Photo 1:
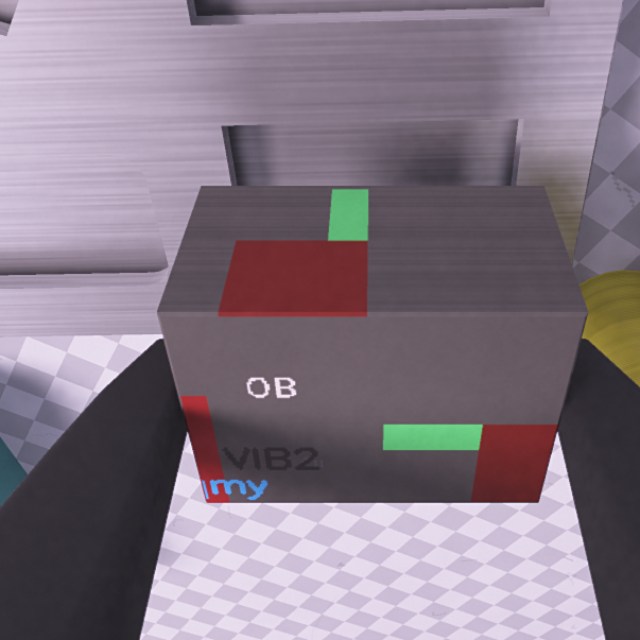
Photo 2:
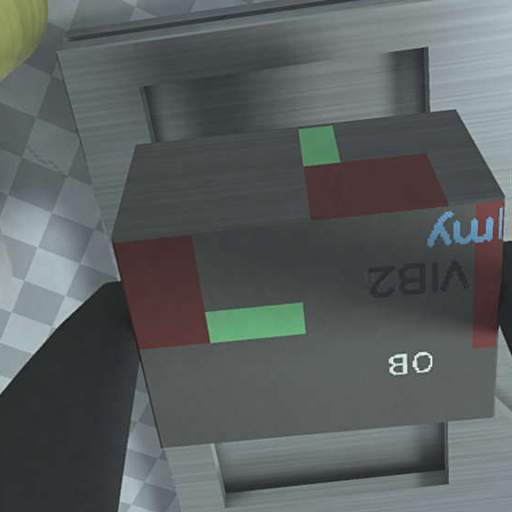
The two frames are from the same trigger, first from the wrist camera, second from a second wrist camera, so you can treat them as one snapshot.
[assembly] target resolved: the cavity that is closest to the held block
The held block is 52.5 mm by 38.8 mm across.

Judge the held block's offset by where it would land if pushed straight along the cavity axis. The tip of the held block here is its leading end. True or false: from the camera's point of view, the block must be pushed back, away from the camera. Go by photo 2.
False
